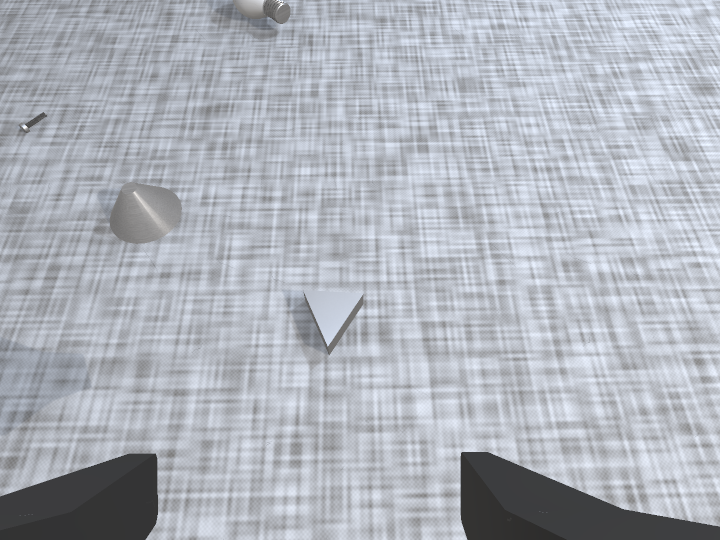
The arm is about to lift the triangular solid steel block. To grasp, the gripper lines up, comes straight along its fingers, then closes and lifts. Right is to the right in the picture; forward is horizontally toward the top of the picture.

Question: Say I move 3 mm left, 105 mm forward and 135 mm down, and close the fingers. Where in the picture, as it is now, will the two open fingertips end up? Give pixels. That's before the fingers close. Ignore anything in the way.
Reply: (277, 305) and (390, 304)

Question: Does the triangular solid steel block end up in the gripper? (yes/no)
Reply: no

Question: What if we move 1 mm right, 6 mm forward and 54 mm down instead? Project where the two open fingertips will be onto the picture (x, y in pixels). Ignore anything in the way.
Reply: (229, 480) and (430, 479)
